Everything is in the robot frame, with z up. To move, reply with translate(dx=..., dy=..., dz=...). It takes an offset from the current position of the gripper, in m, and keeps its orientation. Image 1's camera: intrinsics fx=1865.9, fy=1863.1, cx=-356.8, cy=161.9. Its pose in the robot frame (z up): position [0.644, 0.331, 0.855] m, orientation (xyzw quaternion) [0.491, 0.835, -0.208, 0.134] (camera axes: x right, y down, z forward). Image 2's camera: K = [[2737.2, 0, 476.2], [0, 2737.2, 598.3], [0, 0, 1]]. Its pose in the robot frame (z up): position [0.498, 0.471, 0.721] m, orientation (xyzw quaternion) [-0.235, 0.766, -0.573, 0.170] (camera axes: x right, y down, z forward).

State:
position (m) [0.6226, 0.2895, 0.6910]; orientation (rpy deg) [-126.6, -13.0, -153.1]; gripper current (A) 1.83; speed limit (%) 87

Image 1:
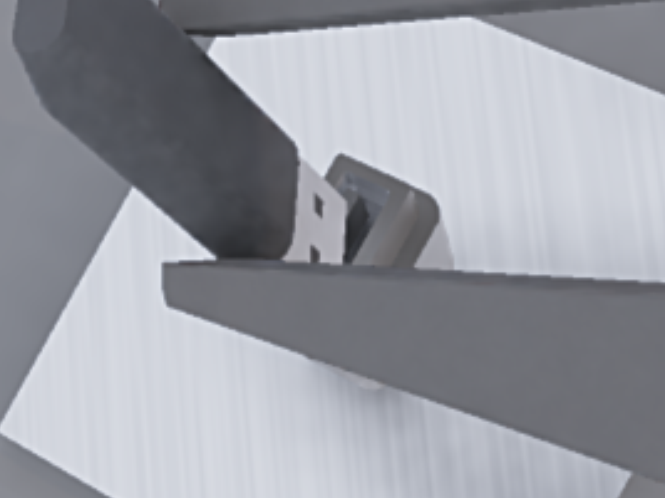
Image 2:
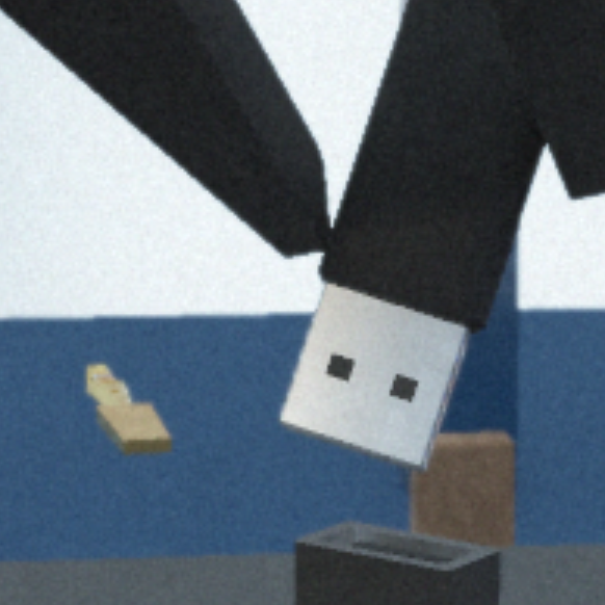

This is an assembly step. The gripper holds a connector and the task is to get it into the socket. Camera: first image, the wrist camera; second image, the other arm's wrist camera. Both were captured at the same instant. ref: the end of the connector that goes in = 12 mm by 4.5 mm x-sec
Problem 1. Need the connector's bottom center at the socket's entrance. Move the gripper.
translate(dx=-0.0037, dy=-0.0011, dz=-0.0076)
